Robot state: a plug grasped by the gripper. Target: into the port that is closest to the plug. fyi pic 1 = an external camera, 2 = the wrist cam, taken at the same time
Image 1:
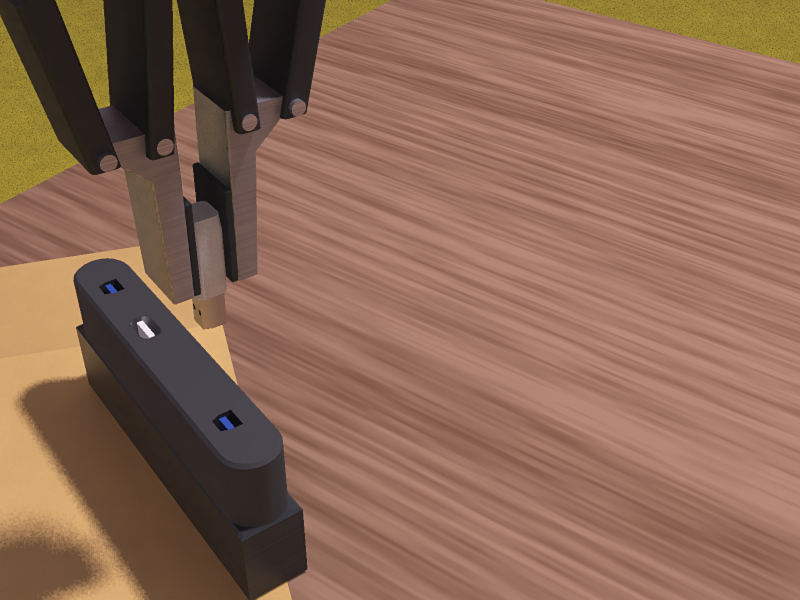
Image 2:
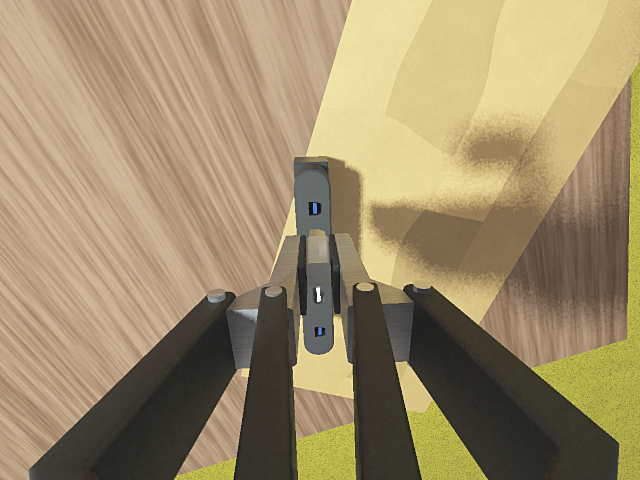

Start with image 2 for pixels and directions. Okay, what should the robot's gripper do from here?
Move the plug 2.8 mm nearer to the camera. Then guide it straight in.
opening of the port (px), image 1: (226,421)
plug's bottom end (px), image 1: (209,320)
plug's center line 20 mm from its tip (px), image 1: (204,266)
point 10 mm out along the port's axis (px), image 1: (223,398)
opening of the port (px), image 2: (315,208)
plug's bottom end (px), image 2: (317,236)
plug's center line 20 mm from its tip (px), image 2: (318,253)
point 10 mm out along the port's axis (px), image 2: (315,213)
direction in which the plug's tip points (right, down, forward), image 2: [-0.02, -0.36, 0.93]
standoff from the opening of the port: 39.1 mm
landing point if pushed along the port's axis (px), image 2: (315,213)
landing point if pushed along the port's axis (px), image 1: (222,416)
